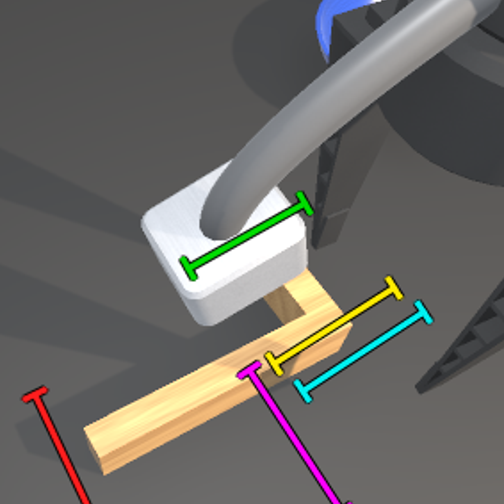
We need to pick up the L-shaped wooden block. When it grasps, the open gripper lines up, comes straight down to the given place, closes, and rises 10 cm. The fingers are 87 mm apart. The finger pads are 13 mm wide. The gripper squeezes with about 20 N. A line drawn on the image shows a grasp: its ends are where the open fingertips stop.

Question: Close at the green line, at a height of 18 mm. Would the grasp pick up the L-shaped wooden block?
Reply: Yes
